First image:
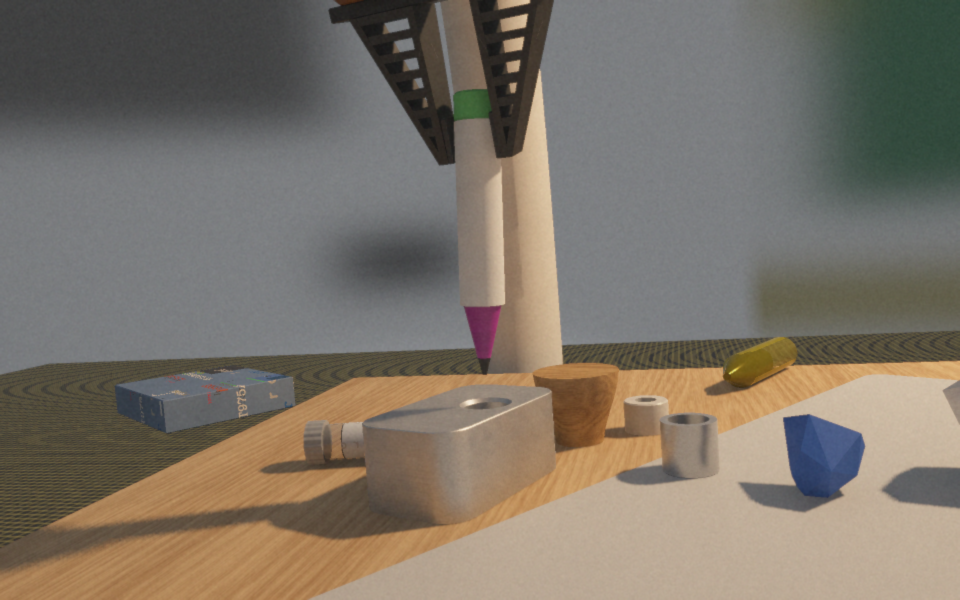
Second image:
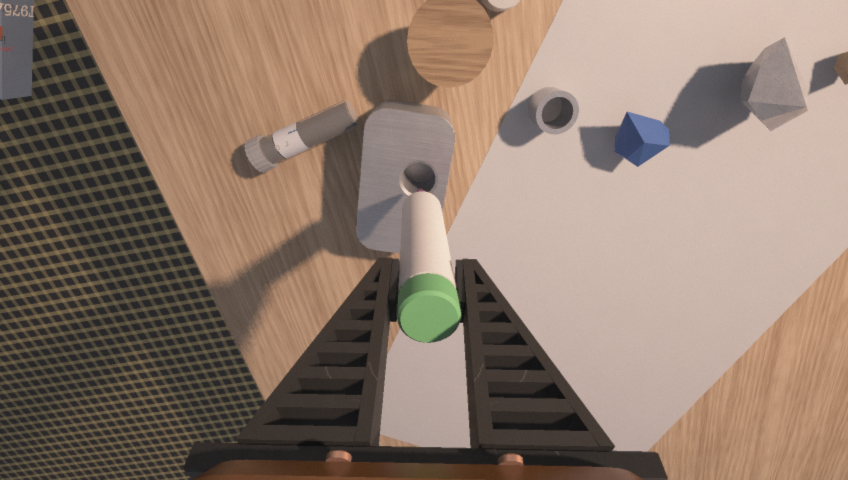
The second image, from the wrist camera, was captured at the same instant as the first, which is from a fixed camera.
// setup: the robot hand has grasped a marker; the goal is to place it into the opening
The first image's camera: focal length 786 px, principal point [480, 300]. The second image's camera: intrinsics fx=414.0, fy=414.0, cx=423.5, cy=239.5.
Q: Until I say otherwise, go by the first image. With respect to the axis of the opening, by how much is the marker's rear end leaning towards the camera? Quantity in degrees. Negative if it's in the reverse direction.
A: 1
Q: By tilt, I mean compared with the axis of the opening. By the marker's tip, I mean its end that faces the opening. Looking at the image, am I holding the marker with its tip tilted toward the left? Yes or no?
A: Yes
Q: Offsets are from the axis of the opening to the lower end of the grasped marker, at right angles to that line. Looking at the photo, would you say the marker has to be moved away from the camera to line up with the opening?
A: Yes
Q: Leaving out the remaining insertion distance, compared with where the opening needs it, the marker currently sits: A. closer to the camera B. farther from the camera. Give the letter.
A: A
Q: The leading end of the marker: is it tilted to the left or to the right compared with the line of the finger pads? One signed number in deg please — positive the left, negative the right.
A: 3
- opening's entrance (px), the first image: [485, 403]
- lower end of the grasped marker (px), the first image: [484, 374]
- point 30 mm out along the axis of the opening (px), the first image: [480, 332]
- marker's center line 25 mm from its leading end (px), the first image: [482, 314]
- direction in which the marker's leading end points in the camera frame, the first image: [0.03, 0.99, 0.10]
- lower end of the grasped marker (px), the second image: [420, 189]
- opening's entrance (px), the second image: [418, 179]
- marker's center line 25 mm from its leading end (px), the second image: [421, 206]
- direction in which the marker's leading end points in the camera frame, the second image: [-0.03, -0.43, 0.90]
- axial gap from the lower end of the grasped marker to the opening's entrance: 12 mm
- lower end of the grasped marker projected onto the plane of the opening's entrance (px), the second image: [420, 182]
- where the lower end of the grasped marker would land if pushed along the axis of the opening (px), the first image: [486, 404]
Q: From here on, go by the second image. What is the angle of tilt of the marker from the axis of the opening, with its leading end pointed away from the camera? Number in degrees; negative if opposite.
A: 0
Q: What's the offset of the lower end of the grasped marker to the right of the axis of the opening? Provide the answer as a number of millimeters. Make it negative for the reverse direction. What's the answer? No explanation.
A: 1
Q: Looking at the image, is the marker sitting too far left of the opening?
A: No
